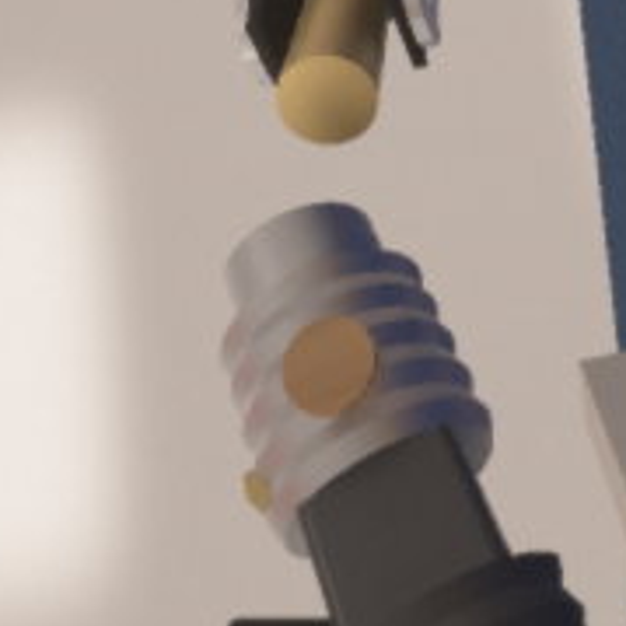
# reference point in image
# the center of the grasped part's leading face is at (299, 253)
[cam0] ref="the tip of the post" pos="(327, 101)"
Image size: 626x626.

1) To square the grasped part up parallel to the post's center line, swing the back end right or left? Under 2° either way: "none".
Left
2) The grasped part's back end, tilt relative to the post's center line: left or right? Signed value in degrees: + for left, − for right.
-28
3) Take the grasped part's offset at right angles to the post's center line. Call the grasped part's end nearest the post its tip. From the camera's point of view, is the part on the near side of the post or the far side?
The far side.
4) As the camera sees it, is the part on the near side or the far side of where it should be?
the far side
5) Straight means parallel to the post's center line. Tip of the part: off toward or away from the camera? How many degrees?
Toward, 12°
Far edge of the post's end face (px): (317, 144)
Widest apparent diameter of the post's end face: 103 px
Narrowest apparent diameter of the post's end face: 89 px
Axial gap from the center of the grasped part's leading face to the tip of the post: 16 mm
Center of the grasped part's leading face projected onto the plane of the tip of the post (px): (314, 182)
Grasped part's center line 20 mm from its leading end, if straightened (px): (274, 368)
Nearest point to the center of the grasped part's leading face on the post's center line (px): (312, 165)
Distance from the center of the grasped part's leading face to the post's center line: 14 mm
